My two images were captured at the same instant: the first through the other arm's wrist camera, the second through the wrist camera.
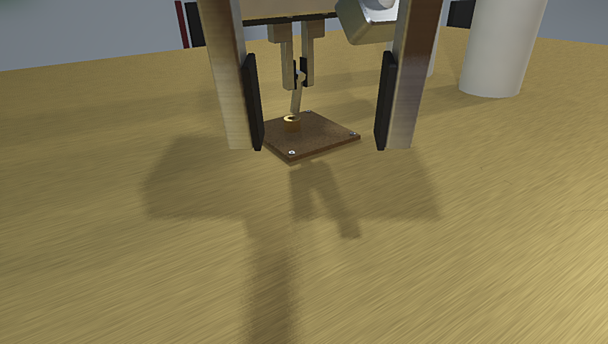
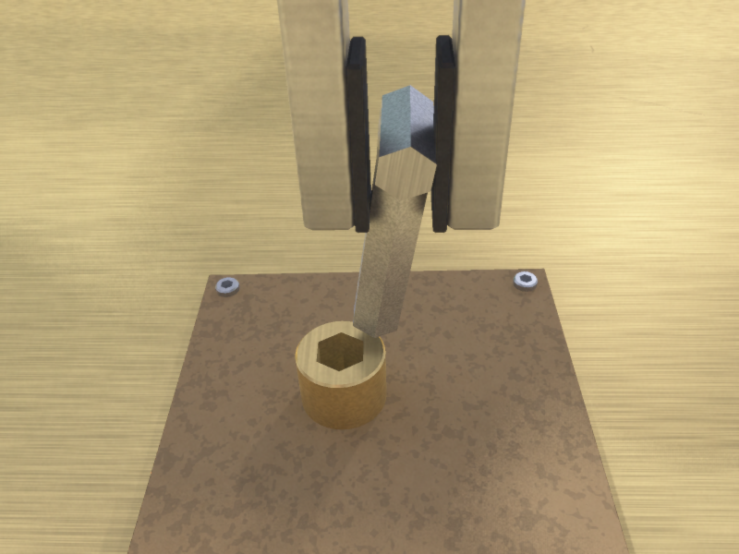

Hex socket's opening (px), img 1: (291, 117)
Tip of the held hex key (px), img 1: (294, 112)
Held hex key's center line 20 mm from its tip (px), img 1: (297, 92)
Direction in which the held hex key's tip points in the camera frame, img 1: [-0.13, 0.87, 0.48]
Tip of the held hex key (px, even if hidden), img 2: (374, 320)
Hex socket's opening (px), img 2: (340, 351)
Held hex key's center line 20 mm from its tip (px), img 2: (389, 239)
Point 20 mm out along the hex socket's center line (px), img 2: (332, 267)
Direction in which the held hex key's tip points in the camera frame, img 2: [-0.12, 0.71, 0.69]
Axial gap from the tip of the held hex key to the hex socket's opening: 2.6 mm
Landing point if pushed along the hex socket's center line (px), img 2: (375, 330)
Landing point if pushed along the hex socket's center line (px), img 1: (294, 115)

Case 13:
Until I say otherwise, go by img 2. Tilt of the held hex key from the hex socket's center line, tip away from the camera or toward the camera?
Away

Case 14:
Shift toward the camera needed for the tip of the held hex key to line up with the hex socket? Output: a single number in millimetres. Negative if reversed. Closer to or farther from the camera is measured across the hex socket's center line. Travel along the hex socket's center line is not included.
4.6

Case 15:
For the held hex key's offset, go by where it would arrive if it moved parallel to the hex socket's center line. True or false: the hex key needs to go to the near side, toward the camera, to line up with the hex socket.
True

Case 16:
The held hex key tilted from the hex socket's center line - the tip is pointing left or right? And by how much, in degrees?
8.4° left

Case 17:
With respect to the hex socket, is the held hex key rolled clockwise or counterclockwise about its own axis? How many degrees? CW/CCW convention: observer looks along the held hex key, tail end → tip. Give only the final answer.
1.8° clockwise

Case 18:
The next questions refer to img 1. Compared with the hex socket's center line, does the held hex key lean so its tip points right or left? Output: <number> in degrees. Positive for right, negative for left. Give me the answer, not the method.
-9.2

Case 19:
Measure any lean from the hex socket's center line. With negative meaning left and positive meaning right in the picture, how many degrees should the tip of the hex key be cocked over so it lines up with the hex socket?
9.2°
